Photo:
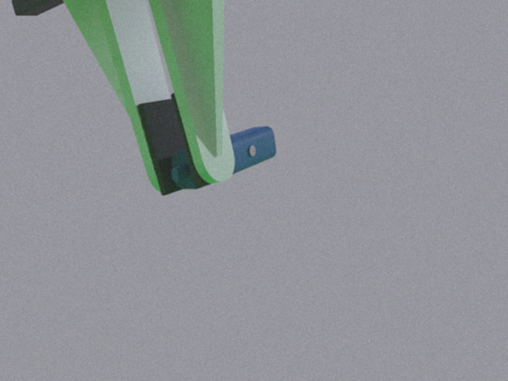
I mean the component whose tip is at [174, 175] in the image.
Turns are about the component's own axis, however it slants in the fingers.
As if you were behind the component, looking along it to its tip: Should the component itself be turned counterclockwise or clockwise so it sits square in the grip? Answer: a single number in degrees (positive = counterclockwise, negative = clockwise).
-9

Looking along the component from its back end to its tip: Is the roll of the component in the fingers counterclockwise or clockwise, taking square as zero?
Counterclockwise
